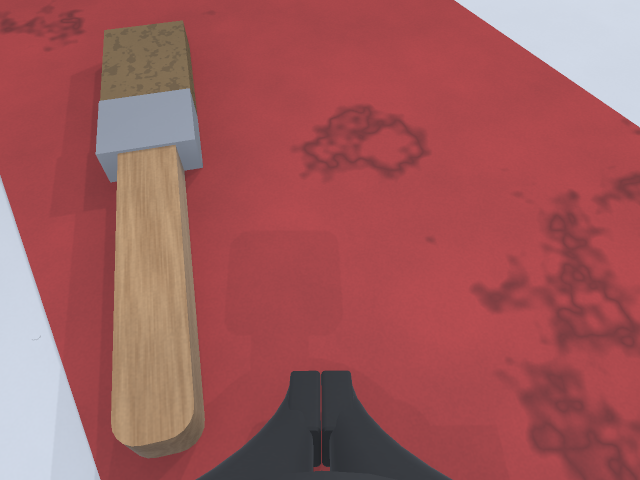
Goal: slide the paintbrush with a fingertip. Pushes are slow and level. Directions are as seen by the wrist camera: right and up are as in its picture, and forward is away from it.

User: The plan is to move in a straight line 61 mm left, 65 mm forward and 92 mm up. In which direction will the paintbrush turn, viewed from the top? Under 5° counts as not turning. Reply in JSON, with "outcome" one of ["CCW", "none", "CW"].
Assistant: {"outcome": "CCW"}
